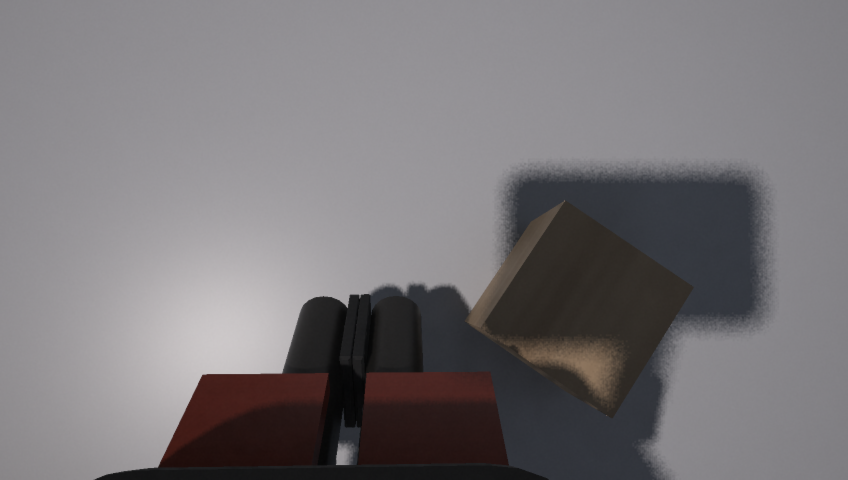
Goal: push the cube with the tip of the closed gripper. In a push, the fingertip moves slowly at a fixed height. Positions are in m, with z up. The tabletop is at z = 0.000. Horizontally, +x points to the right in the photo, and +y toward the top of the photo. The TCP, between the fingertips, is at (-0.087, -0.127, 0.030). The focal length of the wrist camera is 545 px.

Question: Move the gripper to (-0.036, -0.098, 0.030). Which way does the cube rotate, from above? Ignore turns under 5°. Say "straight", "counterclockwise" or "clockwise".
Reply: clockwise

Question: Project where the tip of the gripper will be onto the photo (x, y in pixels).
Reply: (588, 197)

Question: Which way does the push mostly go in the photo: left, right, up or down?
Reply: right

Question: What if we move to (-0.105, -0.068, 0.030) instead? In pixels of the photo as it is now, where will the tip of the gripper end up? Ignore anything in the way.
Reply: (288, 69)

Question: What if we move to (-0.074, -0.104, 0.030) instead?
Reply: (422, 225)
